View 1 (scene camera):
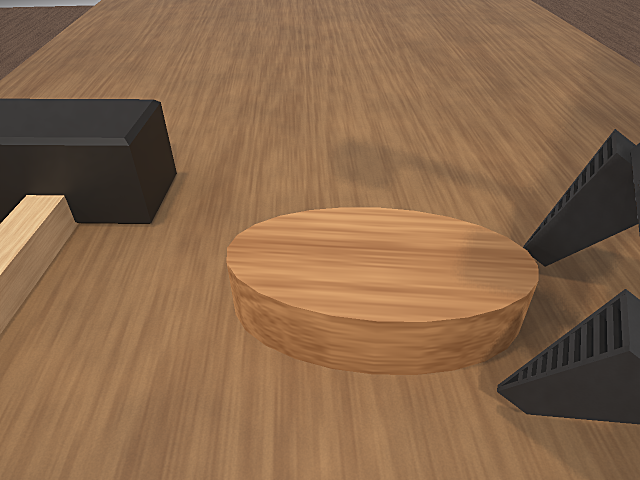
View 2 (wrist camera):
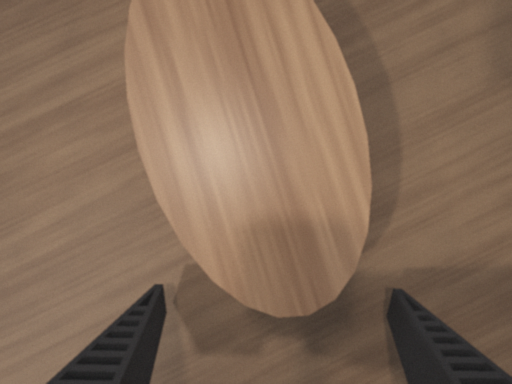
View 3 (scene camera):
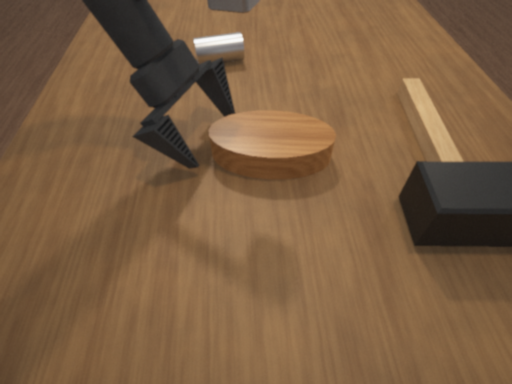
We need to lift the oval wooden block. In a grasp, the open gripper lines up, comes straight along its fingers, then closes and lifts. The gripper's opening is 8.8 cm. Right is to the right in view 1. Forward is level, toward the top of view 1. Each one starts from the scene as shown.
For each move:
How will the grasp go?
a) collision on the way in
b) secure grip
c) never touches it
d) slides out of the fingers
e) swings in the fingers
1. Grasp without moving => d
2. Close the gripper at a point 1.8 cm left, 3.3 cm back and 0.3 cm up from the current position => a
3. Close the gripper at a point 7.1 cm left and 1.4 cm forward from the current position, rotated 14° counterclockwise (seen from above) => b
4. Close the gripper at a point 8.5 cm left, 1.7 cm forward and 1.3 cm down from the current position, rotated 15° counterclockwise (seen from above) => a
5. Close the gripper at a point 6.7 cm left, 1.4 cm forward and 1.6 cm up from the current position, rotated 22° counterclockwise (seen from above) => b
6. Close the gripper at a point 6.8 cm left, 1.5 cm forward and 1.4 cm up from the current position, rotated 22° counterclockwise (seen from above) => b
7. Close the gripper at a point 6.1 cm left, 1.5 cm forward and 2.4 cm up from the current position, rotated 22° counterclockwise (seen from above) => b
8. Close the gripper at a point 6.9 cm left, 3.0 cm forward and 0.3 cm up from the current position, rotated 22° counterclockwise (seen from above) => a
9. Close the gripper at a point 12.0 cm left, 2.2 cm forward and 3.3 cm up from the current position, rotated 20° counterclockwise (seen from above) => c
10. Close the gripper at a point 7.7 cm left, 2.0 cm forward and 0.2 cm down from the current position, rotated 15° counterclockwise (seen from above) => b
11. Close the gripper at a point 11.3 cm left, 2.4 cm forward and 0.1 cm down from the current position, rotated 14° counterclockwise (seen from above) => b
